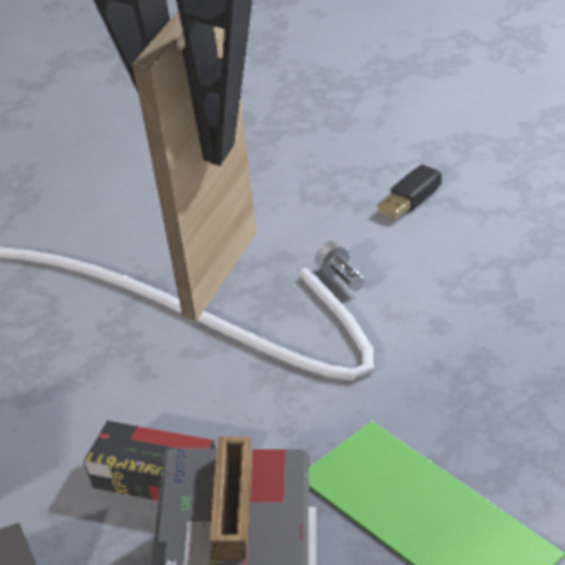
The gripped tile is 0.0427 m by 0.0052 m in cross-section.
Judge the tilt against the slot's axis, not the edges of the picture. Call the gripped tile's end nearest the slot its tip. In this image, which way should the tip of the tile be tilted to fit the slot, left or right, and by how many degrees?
Left, 3.8 degrees
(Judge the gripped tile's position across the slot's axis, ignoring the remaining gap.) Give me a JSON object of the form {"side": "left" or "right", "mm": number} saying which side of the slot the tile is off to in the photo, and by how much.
{"side": "right", "mm": 1}
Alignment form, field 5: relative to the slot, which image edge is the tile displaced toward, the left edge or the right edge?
Right edge
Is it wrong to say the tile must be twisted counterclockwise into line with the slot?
No
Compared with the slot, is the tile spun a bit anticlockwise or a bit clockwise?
clockwise
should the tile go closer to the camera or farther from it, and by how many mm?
closer to the camera, 21 mm
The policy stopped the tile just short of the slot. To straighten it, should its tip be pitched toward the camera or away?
Its tip should be pitched toward the camera.
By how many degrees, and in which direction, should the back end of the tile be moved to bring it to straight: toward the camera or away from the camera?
3.7°, away from the camera
